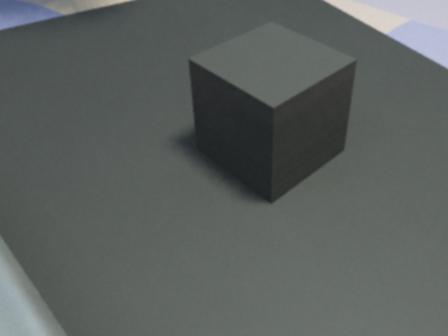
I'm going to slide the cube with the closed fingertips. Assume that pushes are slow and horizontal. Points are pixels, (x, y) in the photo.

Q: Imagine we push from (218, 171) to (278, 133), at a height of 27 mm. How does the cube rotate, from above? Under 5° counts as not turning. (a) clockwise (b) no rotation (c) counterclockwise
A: c
